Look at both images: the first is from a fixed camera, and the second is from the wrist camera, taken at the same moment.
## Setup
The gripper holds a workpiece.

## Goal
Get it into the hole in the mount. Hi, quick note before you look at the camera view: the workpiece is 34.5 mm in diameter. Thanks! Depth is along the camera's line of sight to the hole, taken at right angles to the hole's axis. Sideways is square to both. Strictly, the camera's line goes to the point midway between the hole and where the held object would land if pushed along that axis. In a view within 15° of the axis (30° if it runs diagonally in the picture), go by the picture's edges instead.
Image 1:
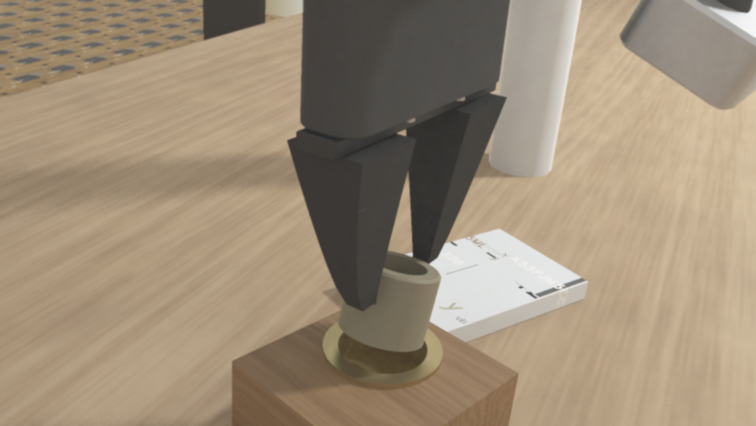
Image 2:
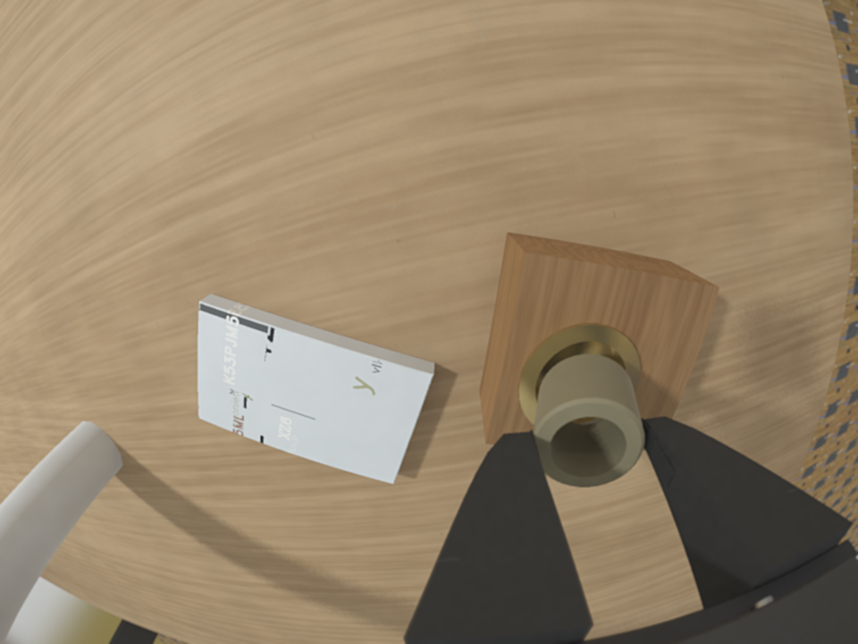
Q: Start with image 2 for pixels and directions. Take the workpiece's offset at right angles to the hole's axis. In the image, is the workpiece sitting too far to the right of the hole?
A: No
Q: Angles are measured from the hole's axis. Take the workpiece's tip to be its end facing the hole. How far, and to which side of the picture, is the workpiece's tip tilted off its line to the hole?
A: 13° to the right
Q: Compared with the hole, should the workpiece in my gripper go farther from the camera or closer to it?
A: It should go closer to the camera.
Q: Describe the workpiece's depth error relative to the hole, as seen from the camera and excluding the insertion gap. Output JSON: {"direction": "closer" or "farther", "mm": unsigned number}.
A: {"direction": "farther", "mm": 1.3}
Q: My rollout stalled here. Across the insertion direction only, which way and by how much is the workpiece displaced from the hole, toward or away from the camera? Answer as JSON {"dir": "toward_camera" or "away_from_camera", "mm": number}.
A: {"dir": "away_from_camera", "mm": 1.3}
